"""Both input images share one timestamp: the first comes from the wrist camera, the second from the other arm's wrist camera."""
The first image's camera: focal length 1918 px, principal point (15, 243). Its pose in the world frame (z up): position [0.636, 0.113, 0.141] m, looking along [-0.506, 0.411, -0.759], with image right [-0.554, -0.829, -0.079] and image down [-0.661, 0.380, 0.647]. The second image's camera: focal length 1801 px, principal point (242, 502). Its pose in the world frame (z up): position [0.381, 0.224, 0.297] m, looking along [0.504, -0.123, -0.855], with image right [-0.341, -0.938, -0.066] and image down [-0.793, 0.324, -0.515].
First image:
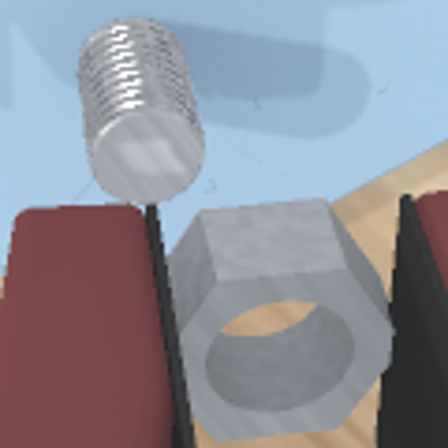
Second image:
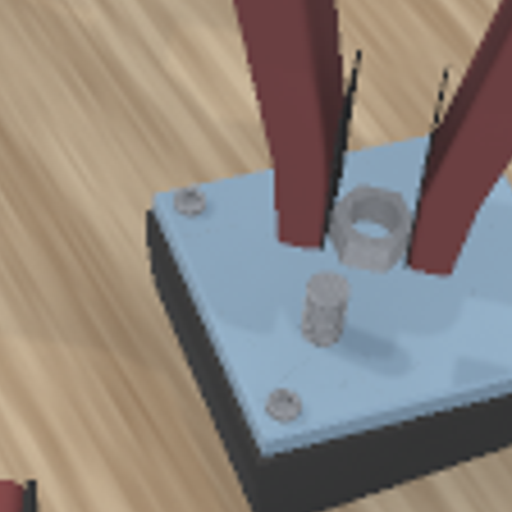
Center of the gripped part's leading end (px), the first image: (258, 283)
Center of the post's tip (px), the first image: (147, 159)
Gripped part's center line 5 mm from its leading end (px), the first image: (273, 337)
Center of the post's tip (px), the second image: (328, 286)
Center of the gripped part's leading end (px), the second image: (368, 241)
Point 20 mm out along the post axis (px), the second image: (341, 209)
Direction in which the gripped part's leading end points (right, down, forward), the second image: [-0.10, 0.50, 0.86]
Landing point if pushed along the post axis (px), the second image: (358, 294)
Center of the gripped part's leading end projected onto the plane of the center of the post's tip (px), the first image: (228, 158)

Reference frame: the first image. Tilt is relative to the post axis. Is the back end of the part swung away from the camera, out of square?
Yes

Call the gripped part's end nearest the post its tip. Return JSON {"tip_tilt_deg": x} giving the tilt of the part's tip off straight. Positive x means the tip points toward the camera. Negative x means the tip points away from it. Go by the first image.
{"tip_tilt_deg": 4}

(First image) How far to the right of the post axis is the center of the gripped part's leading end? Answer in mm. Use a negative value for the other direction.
5.3

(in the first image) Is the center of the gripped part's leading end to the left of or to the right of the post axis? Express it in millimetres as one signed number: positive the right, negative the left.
5.3

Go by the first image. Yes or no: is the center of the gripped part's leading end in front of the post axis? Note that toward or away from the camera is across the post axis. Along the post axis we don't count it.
No

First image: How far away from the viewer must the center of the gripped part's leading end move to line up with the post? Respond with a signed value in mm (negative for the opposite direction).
-1.3
